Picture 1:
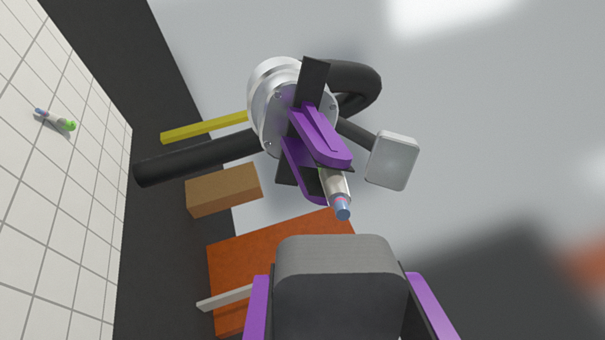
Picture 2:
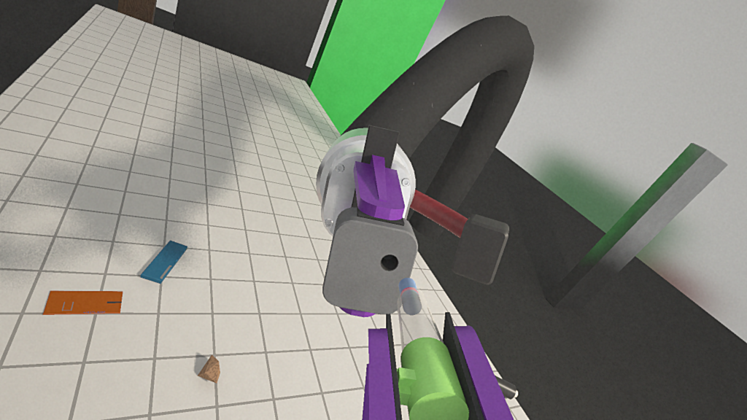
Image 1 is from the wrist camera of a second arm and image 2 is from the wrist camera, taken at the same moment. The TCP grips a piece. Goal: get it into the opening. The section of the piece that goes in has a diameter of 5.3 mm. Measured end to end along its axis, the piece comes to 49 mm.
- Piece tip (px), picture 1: (343, 215)
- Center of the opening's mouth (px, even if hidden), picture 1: (346, 256)
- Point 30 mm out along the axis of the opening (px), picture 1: (333, 205)
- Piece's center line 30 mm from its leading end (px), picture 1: (332, 177)
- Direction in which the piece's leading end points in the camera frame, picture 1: [0.03, 0.42, -0.91]
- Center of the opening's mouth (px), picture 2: (389, 262)
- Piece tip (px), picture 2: (407, 284)
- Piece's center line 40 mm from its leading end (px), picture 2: (430, 380)
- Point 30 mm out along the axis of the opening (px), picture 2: (397, 309)
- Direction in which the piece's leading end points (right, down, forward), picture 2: [-0.02, -0.30, 0.95]
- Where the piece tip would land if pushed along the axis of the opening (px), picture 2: (401, 261)
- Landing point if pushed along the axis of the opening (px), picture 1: (352, 246)

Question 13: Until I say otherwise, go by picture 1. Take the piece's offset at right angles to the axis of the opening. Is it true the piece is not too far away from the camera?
Yes

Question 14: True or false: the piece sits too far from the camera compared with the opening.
False

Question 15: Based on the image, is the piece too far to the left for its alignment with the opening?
No

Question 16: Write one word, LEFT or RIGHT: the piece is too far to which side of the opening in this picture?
RIGHT
